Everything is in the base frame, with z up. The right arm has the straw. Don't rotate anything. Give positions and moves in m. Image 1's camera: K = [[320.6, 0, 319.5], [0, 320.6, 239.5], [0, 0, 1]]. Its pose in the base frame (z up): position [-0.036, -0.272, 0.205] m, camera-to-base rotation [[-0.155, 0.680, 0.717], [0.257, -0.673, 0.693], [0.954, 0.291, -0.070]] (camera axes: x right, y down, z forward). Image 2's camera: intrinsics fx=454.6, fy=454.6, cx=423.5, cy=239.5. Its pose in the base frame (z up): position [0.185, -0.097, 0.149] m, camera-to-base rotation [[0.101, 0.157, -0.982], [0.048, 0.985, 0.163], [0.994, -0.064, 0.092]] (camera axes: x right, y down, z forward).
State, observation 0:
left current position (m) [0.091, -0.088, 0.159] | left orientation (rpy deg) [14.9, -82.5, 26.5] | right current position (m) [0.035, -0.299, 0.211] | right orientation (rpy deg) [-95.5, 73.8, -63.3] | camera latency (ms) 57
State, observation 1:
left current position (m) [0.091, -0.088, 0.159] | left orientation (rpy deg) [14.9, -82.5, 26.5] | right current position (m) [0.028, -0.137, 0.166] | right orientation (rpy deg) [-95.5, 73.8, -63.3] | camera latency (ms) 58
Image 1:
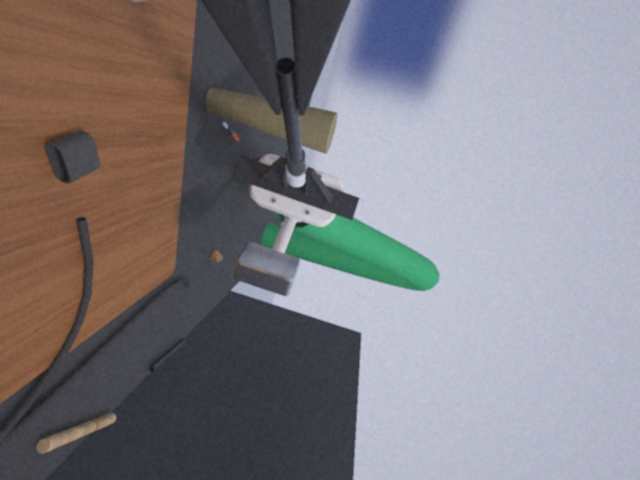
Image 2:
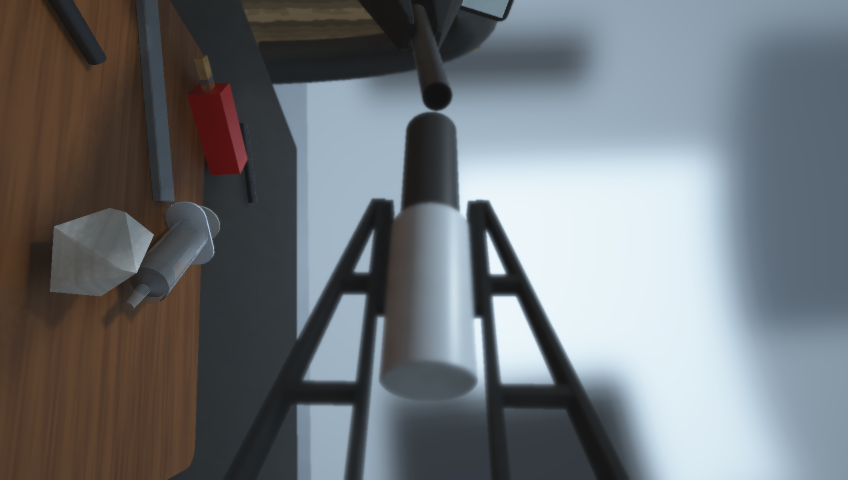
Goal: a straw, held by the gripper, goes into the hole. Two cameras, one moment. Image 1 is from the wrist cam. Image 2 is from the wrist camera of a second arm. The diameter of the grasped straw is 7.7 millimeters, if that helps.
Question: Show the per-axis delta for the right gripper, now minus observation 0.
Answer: [-0.007, 0.162, -0.045]
